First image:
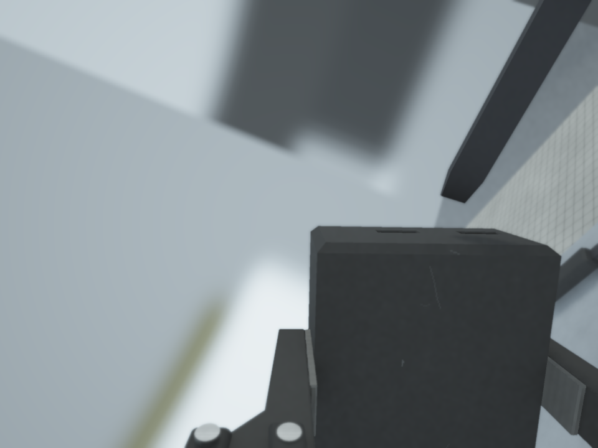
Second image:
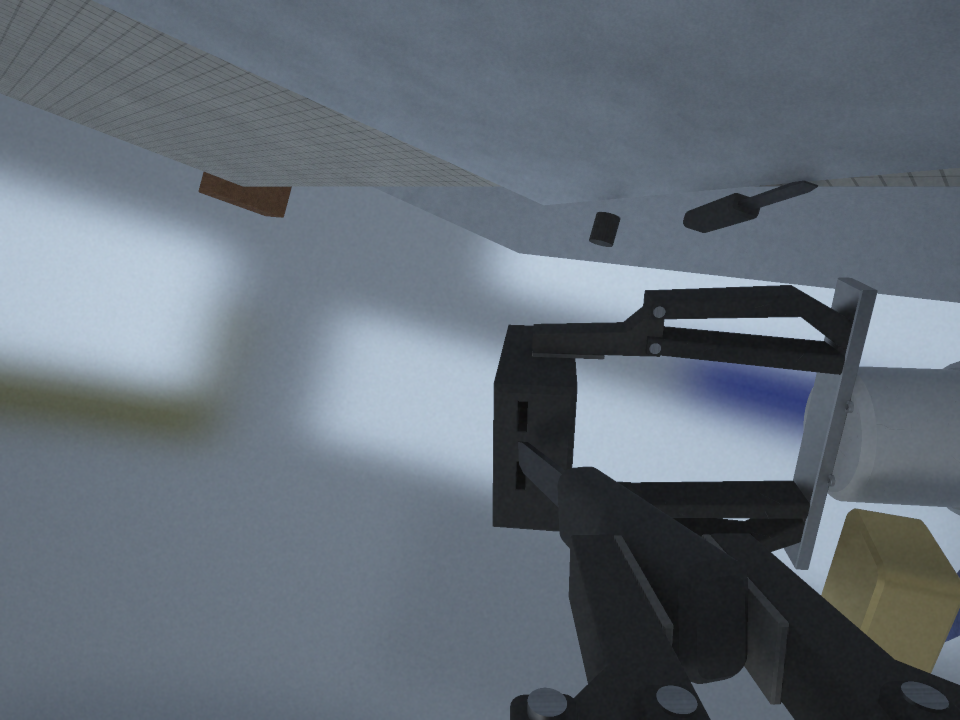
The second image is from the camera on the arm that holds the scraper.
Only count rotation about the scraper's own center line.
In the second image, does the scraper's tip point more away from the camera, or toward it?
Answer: away
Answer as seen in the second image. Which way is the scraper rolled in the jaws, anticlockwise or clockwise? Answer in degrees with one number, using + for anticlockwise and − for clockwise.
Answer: 3
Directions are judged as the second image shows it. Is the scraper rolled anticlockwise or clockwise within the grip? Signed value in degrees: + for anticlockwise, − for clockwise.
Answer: 3
